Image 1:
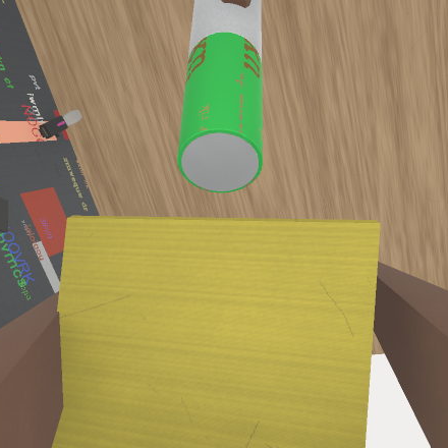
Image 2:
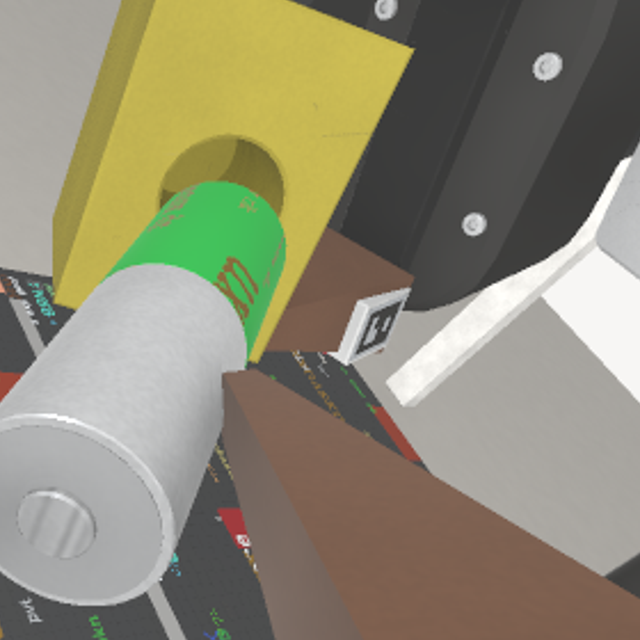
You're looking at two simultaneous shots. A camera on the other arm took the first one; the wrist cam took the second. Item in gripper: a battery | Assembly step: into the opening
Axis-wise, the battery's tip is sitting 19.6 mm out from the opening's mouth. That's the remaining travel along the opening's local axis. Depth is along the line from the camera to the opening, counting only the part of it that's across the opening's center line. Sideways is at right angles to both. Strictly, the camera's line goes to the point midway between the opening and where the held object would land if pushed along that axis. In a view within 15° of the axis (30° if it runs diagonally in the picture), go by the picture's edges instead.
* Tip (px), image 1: (219, 165)
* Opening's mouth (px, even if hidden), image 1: (218, 241)
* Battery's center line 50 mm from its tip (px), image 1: (226, 37)
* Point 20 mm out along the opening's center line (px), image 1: (226, 156)
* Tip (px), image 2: (216, 249)
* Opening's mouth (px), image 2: (222, 203)
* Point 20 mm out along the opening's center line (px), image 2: (245, 243)
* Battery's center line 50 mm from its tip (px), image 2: (123, 408)
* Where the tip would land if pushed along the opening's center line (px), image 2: (197, 210)
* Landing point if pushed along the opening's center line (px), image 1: (212, 244)
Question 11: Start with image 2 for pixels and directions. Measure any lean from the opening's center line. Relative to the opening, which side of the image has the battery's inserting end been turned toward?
Right
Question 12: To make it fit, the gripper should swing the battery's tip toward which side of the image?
Left
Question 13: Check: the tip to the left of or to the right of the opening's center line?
Left
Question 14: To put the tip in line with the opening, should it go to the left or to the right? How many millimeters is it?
Right, 4 mm
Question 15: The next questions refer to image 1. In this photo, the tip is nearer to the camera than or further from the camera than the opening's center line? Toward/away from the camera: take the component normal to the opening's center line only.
Further
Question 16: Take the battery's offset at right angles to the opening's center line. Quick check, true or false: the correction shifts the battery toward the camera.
True
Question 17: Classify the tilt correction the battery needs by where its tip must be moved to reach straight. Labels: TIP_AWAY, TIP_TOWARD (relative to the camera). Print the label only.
TIP_AWAY
